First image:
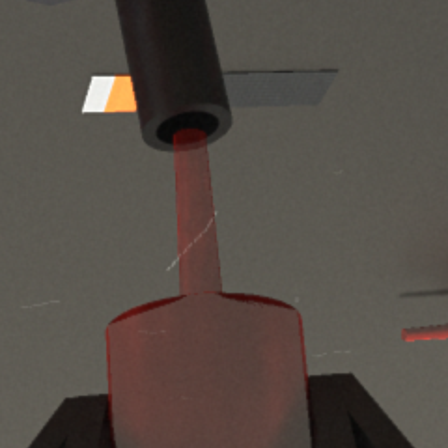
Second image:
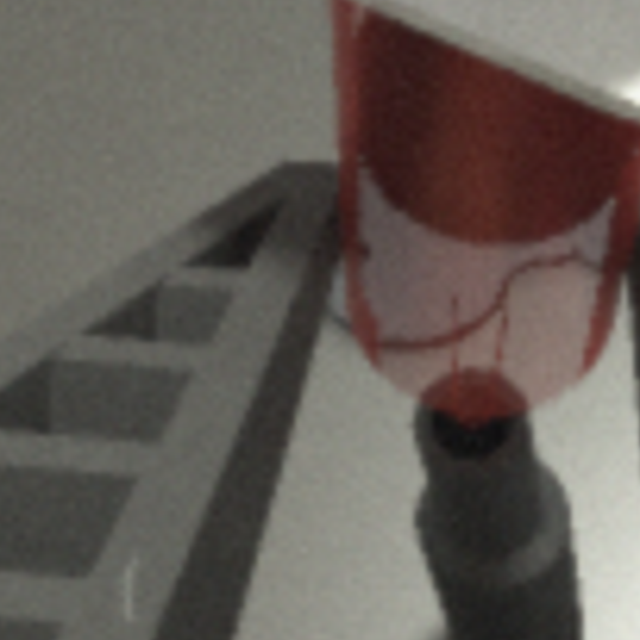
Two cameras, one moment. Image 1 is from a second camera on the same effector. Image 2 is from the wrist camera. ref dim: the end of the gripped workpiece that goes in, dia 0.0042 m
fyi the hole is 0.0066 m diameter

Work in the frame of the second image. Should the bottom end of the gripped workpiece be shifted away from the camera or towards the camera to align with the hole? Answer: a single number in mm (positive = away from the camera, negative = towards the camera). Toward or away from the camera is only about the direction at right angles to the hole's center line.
-1

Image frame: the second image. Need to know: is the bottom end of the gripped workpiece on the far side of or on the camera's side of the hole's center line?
far side

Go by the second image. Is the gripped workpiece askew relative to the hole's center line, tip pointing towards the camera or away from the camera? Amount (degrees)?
away, 1.8 deg

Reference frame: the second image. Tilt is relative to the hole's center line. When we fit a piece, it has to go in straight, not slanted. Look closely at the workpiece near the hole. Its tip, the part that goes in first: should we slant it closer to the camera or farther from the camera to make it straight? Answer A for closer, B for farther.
A

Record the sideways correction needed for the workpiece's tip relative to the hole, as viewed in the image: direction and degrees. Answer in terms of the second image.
Right, 6.7°

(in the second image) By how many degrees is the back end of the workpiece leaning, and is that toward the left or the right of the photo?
6.7°, toward the right.
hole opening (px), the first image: (187, 128)
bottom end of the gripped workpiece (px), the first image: (189, 136)
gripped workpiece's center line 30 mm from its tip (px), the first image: (210, 417)
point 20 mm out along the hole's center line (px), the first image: (225, 307)
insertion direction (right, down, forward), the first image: [-0.19, -0.93, 0.33]
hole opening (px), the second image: (471, 421)
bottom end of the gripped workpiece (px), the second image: (471, 406)
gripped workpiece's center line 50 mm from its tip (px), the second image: (501, 68)
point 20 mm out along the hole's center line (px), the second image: (446, 312)
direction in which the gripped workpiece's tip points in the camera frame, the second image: [-0.04, 0.51, 0.86]
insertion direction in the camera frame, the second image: [0.08, 0.52, 0.85]
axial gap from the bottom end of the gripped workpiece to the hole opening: 0 mm
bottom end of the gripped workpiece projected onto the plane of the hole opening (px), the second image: (471, 408)
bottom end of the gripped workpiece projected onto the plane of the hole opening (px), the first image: (189, 133)

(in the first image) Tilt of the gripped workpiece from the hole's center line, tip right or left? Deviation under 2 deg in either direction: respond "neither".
right

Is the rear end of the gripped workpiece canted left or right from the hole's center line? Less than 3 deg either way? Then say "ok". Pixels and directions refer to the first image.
left
